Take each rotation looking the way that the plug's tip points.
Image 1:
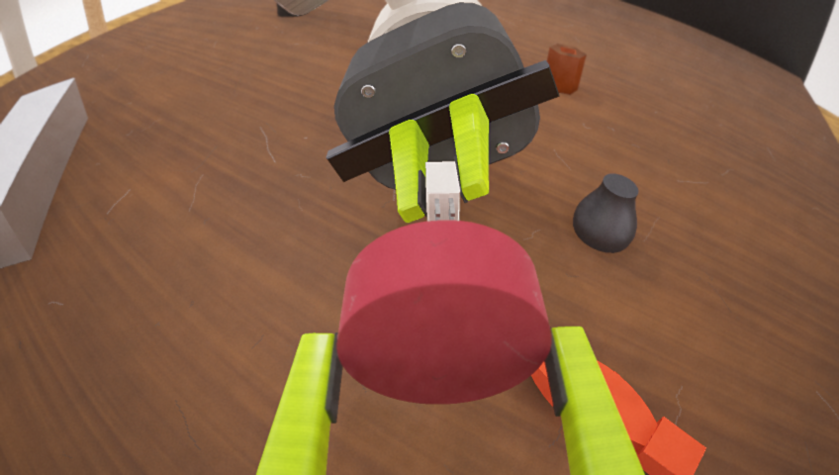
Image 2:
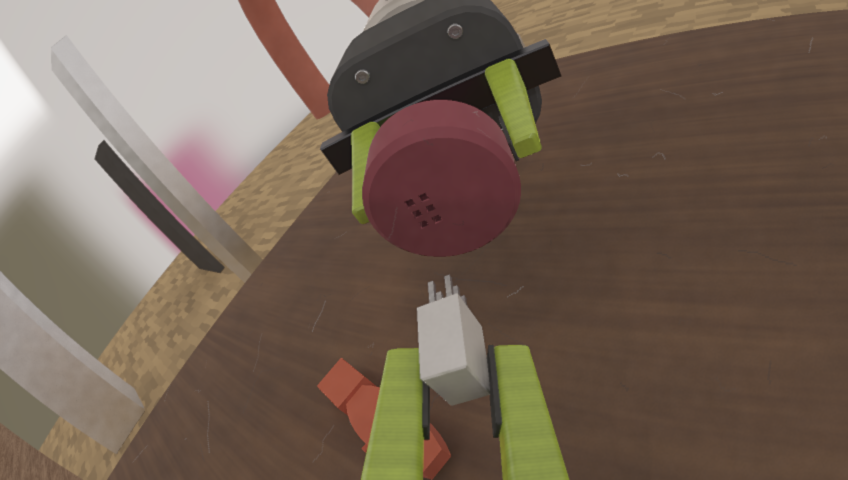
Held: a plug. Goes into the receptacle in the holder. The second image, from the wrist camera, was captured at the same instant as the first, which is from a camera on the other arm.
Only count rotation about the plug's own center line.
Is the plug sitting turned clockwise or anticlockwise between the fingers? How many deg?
anticlockwise, 25°
